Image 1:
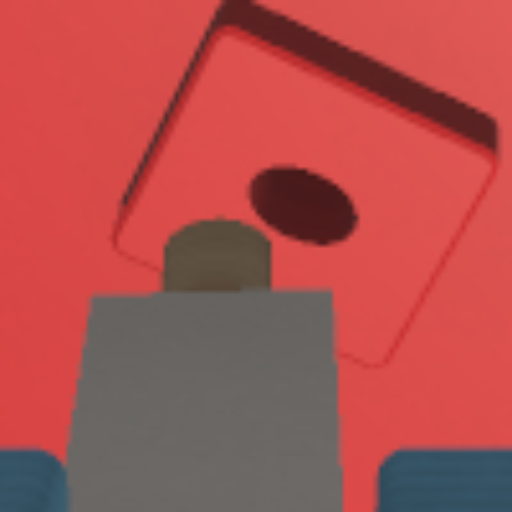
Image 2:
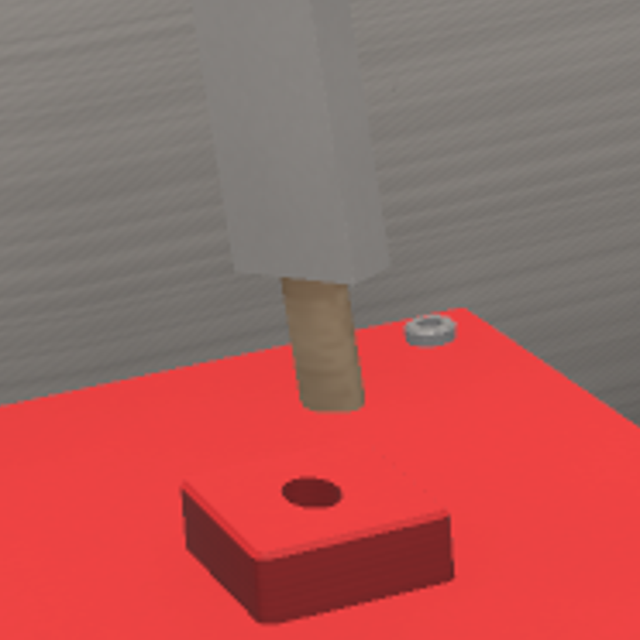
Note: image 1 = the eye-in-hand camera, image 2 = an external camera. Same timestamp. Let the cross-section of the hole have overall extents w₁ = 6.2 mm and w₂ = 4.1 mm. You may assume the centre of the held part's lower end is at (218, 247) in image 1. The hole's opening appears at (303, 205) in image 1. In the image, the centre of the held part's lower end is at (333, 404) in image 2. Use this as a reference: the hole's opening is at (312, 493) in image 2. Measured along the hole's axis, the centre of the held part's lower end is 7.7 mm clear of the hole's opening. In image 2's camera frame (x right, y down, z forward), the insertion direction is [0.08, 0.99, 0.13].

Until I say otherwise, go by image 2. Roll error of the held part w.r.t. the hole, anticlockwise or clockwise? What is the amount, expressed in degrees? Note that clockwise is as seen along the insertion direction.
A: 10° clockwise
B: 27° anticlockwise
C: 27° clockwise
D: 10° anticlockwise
B

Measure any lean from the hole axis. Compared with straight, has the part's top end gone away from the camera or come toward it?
Away

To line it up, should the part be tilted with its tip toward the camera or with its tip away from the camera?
Tilt it 2° with its tip away from the camera.

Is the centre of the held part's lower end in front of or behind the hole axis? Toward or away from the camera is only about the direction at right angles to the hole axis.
In front

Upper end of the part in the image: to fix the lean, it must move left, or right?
right

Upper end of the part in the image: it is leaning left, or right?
left

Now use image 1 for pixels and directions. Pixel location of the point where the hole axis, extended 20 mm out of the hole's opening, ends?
(276, 380)

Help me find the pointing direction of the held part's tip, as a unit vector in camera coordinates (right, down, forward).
[-0.07, -0.41, 0.91]

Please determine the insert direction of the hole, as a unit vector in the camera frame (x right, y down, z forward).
[0.00, -0.44, 0.90]

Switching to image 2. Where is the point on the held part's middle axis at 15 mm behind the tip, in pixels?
(300, 198)

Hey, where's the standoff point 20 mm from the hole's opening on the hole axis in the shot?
(289, 223)

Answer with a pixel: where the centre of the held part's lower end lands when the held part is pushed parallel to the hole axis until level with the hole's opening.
(342, 508)

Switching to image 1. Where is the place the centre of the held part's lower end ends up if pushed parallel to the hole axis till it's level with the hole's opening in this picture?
(231, 186)
